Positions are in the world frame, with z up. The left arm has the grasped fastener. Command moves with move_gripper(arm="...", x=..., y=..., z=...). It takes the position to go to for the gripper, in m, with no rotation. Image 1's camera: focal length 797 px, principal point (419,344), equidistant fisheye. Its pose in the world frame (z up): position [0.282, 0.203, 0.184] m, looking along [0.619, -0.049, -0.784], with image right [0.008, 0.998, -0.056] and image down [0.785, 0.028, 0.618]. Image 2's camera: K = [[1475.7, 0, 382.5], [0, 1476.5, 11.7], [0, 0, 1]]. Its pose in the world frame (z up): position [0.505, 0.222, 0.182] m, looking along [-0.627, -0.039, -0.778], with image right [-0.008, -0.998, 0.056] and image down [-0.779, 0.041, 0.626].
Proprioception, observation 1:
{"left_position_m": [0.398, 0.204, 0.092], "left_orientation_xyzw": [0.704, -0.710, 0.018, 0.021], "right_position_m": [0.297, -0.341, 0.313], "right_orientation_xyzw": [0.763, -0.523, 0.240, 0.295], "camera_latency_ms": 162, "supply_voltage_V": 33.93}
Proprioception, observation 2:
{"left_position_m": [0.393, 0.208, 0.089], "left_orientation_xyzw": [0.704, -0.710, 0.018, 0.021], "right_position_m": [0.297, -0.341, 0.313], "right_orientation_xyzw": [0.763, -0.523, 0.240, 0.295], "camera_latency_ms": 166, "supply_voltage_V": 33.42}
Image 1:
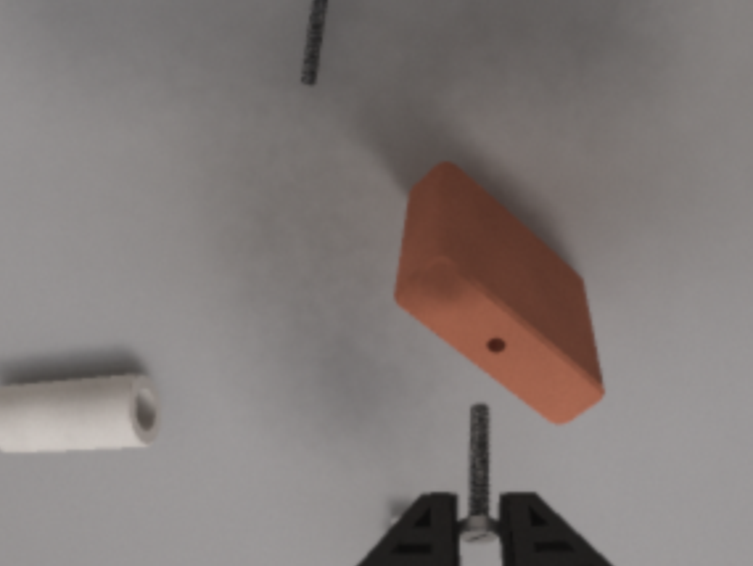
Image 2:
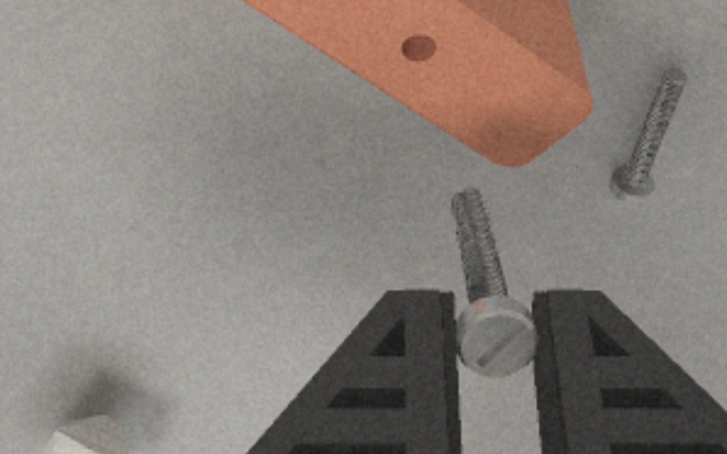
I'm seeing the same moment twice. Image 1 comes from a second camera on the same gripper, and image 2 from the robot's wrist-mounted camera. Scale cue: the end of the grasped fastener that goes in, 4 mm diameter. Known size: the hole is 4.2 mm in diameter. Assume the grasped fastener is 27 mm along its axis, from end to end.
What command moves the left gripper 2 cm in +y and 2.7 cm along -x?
move_gripper(arm="left", x=0.366, y=0.228, z=0.089)
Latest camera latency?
166 ms
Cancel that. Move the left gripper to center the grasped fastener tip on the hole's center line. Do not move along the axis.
move_gripper(arm="left", x=0.396, y=0.212, z=0.089)
